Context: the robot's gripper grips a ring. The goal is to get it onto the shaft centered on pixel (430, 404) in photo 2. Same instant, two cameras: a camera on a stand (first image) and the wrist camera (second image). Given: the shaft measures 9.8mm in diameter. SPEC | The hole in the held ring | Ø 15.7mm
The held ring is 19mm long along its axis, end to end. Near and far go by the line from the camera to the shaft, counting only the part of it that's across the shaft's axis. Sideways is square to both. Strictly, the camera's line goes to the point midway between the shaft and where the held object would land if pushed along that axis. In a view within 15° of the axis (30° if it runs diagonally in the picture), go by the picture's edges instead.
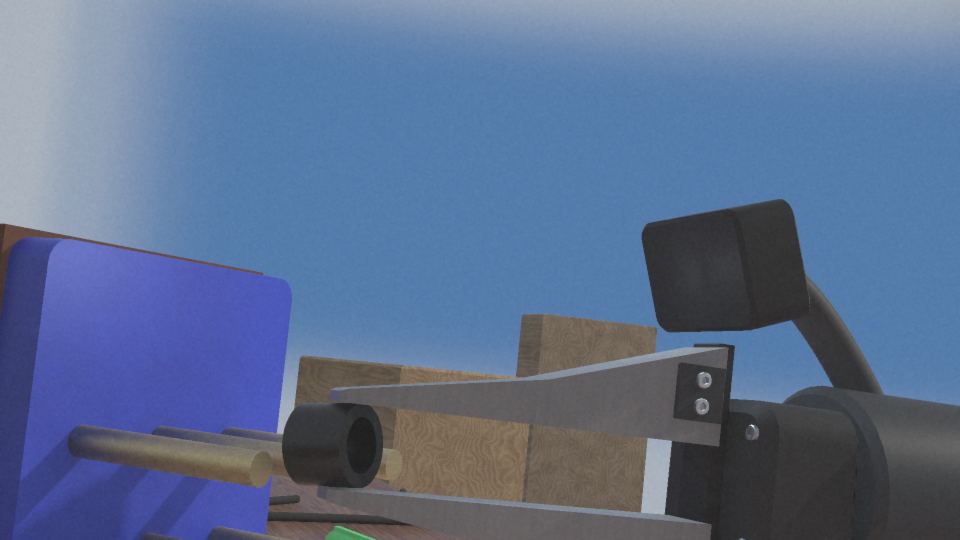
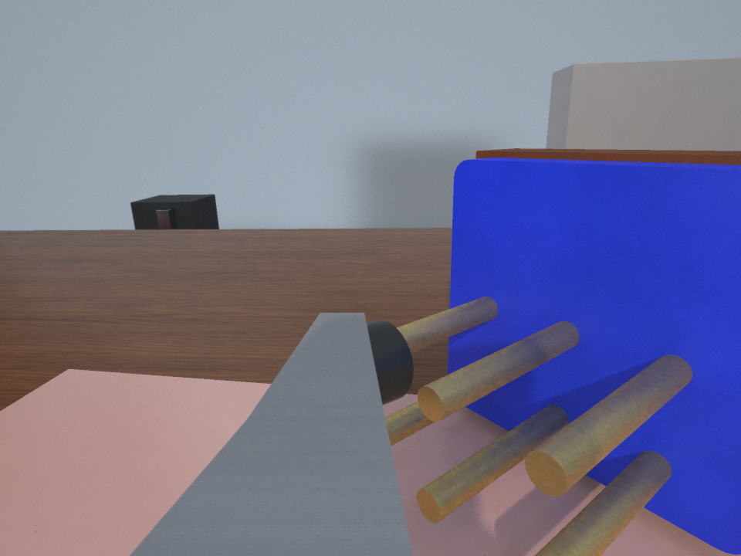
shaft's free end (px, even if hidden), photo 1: (333, 467)
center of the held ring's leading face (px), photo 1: (305, 444)
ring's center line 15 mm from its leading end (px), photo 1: (350, 445)
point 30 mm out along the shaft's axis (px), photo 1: (419, 480)
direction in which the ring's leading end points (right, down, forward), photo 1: [-0.90, 0.04, 0.44]
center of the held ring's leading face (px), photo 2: (385, 359)
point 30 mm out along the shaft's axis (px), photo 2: (337, 451)
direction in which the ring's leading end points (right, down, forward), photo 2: [0.76, -0.12, 0.63]
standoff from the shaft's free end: 1 mm
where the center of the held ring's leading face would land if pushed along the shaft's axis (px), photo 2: (388, 358)
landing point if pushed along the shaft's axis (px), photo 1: (301, 443)
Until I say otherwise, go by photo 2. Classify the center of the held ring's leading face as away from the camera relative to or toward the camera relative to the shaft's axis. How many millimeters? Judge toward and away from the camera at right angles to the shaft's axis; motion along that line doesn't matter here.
away, 9 mm
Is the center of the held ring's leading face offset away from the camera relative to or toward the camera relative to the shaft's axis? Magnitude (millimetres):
away, 9 mm
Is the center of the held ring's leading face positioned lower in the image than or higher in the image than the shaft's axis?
higher
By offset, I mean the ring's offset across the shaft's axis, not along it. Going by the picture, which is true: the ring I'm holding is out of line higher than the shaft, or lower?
higher
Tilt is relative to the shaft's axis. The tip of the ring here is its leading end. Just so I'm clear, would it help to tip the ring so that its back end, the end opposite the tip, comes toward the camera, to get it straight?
No
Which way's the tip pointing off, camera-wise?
Away from the camera.
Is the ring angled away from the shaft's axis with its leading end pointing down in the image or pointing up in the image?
down
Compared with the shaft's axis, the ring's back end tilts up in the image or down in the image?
up
